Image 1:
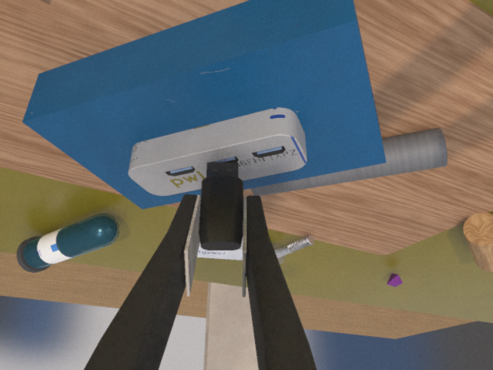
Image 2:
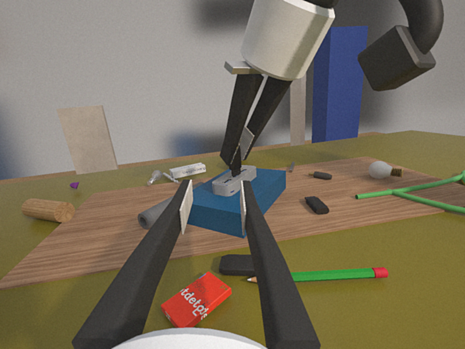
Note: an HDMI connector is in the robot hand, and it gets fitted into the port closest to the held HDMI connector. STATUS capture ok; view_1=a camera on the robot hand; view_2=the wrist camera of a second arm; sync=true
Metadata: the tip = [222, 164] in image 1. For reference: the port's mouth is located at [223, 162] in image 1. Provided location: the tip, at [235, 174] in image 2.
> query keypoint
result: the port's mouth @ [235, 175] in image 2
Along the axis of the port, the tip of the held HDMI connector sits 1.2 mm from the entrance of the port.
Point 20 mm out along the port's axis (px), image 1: [221, 201]
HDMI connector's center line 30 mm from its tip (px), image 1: [221, 224]
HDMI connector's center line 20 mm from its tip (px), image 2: [234, 160]
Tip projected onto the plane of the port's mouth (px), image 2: [236, 175]
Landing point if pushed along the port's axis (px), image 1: [222, 162]
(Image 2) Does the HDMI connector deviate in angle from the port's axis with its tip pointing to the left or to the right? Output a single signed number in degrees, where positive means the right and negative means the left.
0
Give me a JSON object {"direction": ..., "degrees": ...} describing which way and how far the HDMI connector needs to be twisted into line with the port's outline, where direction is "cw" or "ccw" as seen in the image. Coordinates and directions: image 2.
{"direction": "ccw", "degrees": 23}
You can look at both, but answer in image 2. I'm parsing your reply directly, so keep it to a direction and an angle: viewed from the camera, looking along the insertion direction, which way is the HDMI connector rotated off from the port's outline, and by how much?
clockwise 23°
